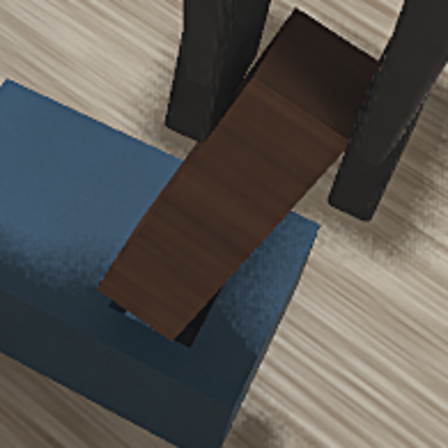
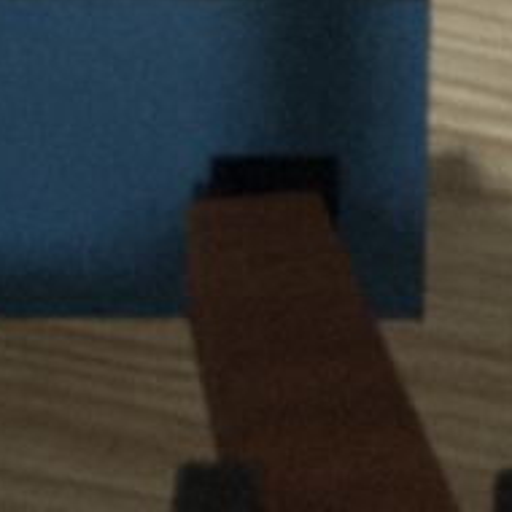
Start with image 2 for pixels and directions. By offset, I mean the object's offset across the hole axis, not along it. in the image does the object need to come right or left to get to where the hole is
right
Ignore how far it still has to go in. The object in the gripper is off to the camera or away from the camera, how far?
Away from the camera, 3 mm.
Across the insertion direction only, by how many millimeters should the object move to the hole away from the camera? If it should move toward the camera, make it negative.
-3 mm
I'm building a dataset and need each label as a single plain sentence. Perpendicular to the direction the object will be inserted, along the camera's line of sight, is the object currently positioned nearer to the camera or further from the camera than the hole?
It is positioned further from the camera.
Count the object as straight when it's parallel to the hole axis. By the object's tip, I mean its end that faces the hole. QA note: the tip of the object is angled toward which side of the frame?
Left
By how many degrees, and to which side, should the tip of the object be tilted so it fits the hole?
13.7° to the right
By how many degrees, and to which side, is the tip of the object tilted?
13.7° to the left
